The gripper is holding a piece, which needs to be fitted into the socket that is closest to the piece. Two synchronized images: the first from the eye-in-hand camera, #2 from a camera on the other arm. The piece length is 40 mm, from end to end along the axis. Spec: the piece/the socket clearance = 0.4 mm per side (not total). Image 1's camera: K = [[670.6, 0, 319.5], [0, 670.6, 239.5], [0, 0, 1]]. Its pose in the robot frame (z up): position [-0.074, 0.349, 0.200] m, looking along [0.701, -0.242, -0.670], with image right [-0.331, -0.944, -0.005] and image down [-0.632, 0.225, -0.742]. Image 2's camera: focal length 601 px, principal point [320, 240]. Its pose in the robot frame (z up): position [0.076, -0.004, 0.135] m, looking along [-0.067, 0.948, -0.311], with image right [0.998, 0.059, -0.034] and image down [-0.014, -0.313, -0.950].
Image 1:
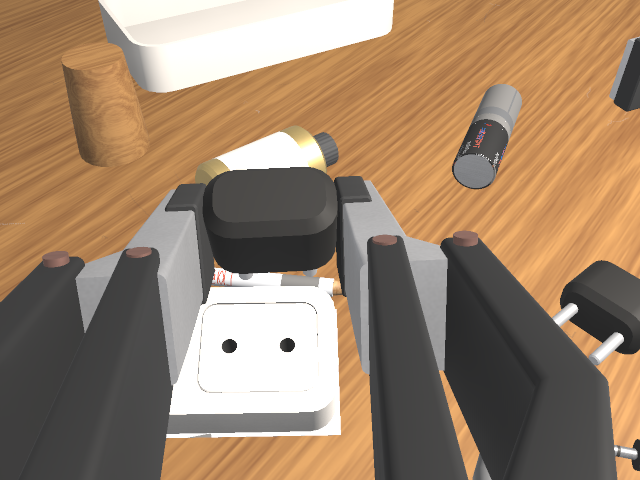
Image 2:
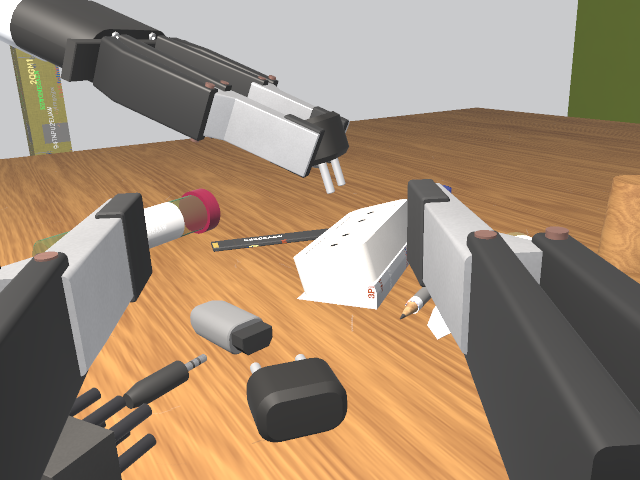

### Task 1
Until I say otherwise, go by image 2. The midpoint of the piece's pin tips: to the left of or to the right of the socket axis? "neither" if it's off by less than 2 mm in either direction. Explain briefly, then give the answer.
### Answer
Tip at [336, 189], socket at [340, 239]
Gap along the axis ≈ 29.9 mm
Pushed straight in, it lands at [352, 240]
Its miss has a component of 11.8 px to the right
Scale that way ≈ 1.78 px/mm
Offset = 11.8 / 1.78 = 6.6 mm
Final answer: right

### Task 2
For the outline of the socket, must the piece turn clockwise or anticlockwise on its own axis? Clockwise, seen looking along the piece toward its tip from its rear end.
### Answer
clockwise

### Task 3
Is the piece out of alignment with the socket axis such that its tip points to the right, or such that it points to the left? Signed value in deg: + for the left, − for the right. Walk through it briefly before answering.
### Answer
Tip at [336, 189]
30 mm back along its center line: [320, 135]
If it were straight, that would be at [320, 135]
The difference has a component of 0.0 px to the left
At about 1.88 px/mm, that's 0.0 / 1.88 = 0.0 mm
Its rear end leans asin(0.0 / 30) = 0° that way
Final answer: 0

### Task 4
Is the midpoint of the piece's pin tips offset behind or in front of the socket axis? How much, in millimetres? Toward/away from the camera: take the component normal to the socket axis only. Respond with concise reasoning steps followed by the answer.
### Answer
Image 2: tip at [336, 189], socket at [340, 239]
Image 1: tip at [278, 272], socket at [258, 345]
Let g be the gap along the axis, d the offset away from image 2's camera, and s the offset to the right in image 2
s ≈ 6.6 mm
In image 2 it looks 26.9 mm out along the axis: 0.98 g + 0.21 d = 26.9
In image 1 it looks 9.9 mm across the axis (right is positive): -0.98 d - 0.2 s = 9.9
Solving: g = 29.9 mm, d = -11.4 mm
Final answer: in front, 11.4 mm
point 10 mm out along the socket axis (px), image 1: [255, 333]
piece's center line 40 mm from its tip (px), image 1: [269, 195]
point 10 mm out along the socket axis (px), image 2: [334, 223]
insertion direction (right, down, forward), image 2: [0.30, 0.93, 0.20]
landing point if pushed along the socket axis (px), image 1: [282, 315]
